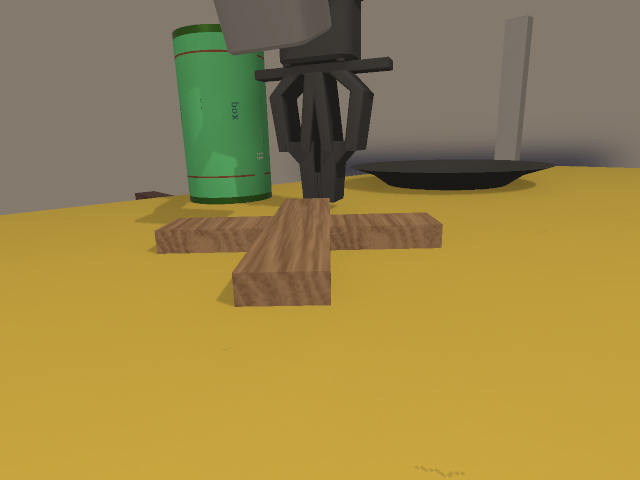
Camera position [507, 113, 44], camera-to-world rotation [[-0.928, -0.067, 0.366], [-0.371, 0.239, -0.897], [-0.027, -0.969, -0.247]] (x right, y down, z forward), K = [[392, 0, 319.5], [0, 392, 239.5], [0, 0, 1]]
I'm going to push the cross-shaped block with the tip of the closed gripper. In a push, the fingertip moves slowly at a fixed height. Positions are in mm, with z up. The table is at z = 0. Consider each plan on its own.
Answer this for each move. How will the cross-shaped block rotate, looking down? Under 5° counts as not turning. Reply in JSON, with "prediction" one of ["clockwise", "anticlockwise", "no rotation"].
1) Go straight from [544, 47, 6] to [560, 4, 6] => {"prediction": "no rotation"}
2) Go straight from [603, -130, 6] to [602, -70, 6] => {"prediction": "anticlockwise"}
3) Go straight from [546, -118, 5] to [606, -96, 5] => {"prediction": "anticlockwise"}
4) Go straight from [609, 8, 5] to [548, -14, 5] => {"prediction": "anticlockwise"}
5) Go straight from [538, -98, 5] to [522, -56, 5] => {"prediction": "clockwise"}
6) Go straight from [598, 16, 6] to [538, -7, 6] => {"prediction": "anticlockwise"}
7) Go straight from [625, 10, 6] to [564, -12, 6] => {"prediction": "anticlockwise"}
